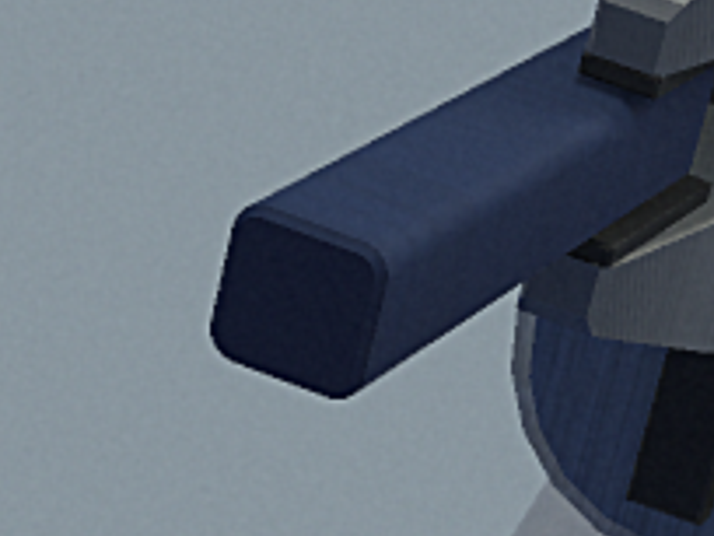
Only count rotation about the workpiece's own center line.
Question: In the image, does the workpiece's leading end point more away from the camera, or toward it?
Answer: toward

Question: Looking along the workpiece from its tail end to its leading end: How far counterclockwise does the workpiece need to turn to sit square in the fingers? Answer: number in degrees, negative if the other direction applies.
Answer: 0
